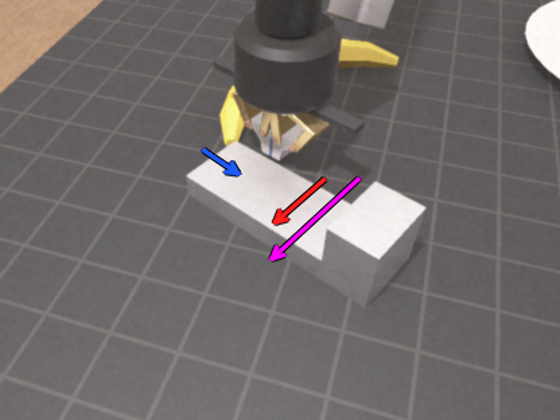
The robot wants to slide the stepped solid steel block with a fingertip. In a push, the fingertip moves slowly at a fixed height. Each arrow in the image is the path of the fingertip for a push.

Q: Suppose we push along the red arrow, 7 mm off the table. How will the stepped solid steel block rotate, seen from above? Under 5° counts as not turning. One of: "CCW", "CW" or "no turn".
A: CCW
